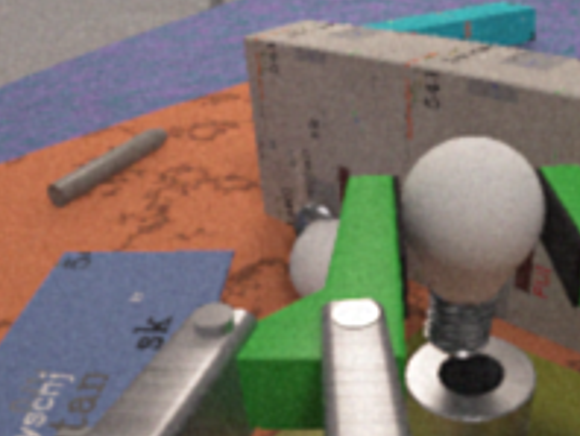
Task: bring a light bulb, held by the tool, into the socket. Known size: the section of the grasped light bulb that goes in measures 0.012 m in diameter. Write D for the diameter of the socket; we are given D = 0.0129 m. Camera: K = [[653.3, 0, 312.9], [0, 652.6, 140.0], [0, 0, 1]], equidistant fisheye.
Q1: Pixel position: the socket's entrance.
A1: (471, 372)
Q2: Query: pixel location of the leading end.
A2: (457, 337)
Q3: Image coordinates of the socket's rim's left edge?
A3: (436, 371)
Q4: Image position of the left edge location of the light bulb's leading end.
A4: (426, 334)
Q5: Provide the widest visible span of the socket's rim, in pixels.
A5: 69 px
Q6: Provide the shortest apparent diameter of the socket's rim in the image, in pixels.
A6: 45 px
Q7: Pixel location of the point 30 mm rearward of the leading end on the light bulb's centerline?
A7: (473, 188)
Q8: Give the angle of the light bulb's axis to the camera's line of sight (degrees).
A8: 52°
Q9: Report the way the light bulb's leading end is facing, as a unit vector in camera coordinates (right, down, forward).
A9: [0.02, 0.93, 0.36]
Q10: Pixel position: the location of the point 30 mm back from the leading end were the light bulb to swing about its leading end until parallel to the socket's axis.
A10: (462, 189)
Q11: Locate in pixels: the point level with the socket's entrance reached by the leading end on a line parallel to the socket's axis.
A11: (456, 367)
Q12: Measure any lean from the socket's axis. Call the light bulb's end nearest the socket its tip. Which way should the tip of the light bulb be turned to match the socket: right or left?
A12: Right
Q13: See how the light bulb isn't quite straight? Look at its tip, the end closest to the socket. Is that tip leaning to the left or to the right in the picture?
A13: Left
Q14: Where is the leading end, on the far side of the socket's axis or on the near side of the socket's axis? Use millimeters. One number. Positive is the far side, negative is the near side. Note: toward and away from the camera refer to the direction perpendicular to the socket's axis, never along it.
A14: 1.5
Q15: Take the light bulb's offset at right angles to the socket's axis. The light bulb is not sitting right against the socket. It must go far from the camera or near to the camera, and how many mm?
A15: Near to the camera, by 1.5 mm.
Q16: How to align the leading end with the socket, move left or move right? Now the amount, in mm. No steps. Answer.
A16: Right, 2.8 mm
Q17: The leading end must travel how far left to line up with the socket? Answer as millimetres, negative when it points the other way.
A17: -2.8
